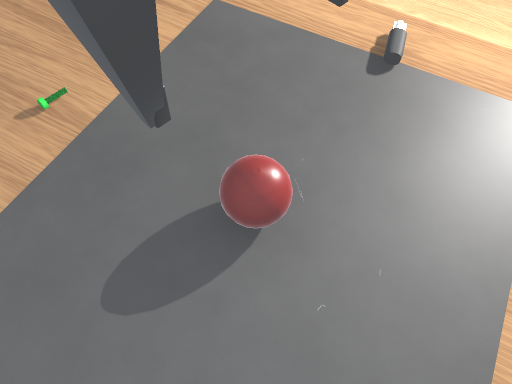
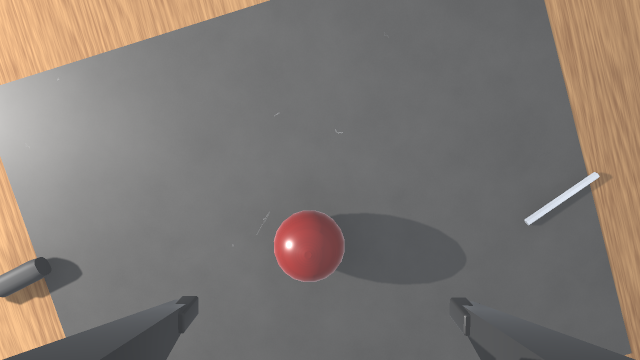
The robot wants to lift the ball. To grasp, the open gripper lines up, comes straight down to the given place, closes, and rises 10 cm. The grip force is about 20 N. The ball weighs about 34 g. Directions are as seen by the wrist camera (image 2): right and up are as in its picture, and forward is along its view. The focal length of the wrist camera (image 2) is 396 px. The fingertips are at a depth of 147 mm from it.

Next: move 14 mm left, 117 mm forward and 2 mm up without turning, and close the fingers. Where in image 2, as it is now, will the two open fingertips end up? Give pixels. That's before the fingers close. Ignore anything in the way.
(230, 246) and (370, 247)

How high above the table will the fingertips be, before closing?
28 mm

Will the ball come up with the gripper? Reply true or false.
true

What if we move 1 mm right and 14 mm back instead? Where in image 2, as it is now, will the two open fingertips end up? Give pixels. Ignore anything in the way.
(188, 317) and (464, 319)

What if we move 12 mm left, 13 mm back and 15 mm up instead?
(151, 273) and (426, 274)

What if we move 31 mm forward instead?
(219, 282) and (426, 284)

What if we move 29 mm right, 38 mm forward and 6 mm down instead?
(285, 291) and (484, 292)

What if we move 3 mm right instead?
(208, 305) and (458, 306)

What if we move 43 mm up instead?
(199, 189) and (449, 190)

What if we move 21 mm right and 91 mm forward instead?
(279, 257) and (434, 258)

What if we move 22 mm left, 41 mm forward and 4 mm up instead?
(179, 268) and (375, 269)
